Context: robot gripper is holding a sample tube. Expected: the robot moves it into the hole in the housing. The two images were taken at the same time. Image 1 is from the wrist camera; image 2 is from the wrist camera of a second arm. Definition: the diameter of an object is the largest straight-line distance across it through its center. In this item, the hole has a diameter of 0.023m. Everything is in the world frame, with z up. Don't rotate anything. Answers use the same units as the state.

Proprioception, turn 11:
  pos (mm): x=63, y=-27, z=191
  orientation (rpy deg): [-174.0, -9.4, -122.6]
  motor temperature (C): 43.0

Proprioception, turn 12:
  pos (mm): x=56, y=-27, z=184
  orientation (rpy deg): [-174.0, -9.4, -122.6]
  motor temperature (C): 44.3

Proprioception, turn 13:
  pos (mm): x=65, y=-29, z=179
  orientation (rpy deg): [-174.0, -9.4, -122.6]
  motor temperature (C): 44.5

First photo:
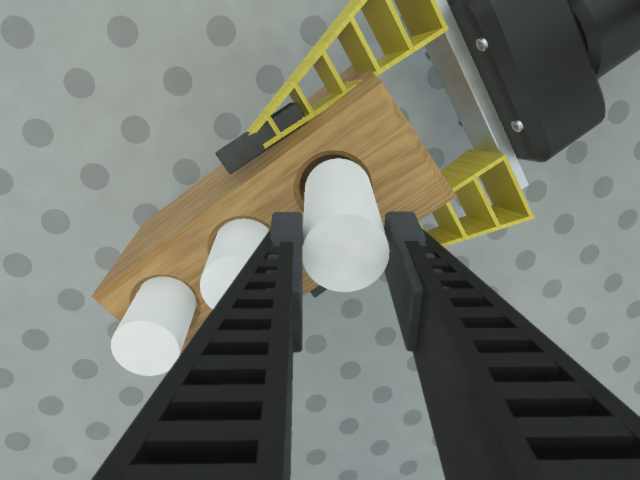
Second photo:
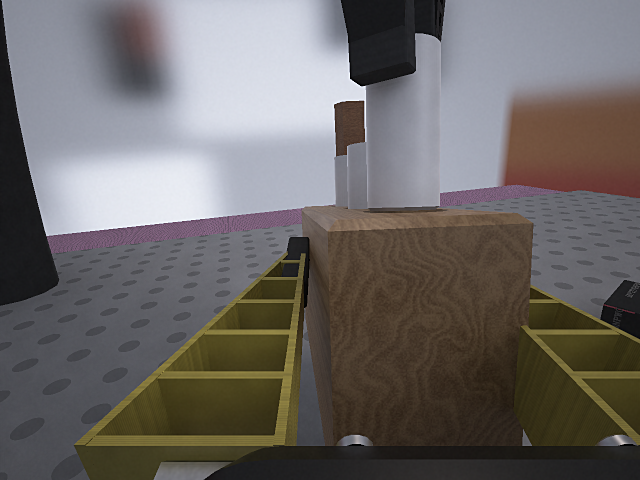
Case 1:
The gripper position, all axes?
x=65, y=-29, z=179
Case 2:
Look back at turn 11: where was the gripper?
x=63, y=-27, z=191
